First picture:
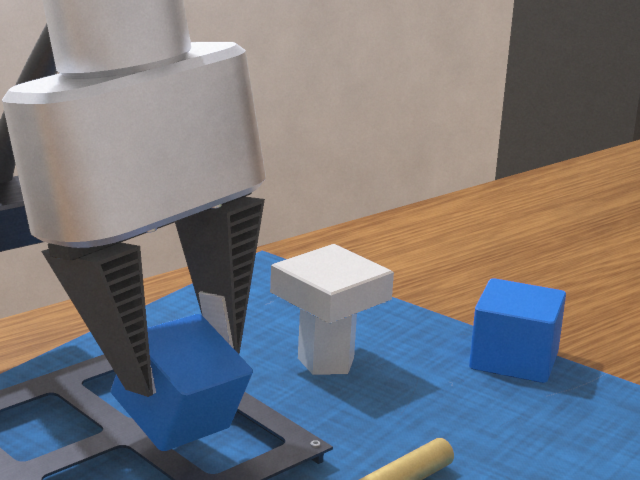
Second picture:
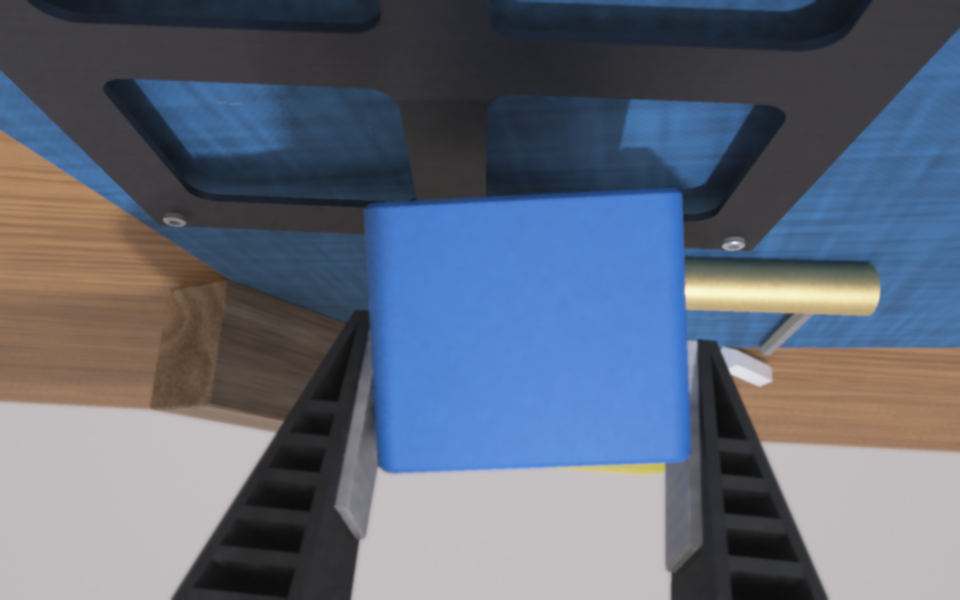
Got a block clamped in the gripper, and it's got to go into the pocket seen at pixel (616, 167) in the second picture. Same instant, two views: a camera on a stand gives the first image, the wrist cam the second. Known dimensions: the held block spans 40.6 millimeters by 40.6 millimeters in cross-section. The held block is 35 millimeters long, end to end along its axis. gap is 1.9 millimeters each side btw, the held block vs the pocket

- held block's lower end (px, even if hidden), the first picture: [170, 409]
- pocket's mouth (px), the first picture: [219, 437]
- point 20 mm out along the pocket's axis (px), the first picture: [220, 398]
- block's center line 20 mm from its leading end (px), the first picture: [183, 376]
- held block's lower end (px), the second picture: [519, 205]
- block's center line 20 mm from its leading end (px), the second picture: [525, 339]
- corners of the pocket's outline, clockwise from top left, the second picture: [487, 93], [796, 106], [711, 222], [485, 212]
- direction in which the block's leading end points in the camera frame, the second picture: [-0.05, -1.00, -0.05]
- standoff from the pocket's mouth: 14 mm
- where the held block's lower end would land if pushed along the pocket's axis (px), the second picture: [522, 122]
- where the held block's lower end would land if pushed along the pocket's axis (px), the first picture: [170, 436]

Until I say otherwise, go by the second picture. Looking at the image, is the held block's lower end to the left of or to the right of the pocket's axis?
left

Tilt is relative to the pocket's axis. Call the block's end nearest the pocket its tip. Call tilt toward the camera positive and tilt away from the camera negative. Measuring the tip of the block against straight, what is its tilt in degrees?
+20°

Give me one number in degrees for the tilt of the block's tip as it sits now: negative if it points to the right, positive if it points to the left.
+3°

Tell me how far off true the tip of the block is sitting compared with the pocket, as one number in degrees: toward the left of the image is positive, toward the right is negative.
3°

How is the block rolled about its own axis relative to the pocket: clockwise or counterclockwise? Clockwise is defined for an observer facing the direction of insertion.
counterclockwise

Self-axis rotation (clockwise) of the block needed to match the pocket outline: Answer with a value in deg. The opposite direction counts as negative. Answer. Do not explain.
2

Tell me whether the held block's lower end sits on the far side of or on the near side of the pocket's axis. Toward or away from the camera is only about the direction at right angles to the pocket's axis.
near side

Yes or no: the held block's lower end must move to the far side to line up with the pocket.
yes
